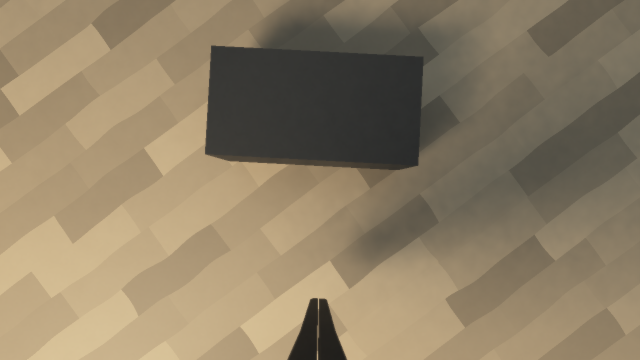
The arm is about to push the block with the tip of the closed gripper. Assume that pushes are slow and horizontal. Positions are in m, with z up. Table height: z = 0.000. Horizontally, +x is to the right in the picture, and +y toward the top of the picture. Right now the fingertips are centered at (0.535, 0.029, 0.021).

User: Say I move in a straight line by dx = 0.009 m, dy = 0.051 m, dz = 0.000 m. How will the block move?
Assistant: It slides, and turns counterclockwise by about 15° (seen from above).

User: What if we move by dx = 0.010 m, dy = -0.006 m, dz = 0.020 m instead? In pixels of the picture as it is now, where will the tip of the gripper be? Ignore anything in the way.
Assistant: (358, 352)
